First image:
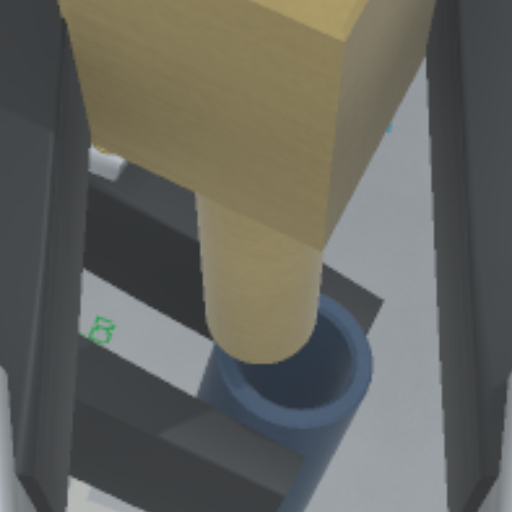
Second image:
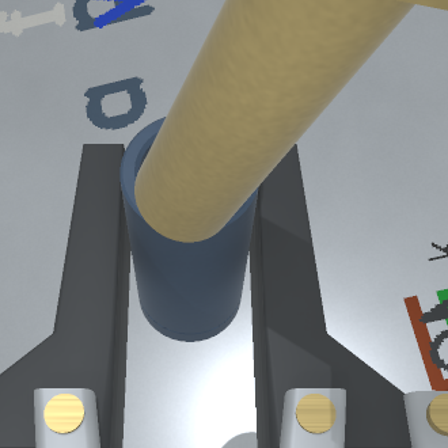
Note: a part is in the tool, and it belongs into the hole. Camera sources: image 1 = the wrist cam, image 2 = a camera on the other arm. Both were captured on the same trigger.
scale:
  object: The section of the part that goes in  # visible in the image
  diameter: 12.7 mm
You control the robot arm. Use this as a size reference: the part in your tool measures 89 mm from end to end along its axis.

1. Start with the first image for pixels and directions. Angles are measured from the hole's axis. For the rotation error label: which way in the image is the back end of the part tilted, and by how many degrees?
Left, 6°
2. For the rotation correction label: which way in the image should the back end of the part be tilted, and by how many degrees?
Right, 6°
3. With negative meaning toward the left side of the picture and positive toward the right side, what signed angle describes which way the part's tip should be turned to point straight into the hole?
-6°
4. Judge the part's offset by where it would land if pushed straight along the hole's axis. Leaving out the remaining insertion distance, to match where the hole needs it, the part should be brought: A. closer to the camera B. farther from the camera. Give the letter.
A
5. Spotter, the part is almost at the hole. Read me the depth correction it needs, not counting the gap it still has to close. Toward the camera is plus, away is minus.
+1 mm
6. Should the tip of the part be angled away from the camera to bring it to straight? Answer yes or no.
no
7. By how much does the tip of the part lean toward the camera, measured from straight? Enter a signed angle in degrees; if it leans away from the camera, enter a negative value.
-15°
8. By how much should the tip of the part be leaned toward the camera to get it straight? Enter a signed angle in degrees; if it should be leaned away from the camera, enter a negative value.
15°
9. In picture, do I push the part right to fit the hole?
Yes
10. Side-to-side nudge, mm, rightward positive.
5 mm
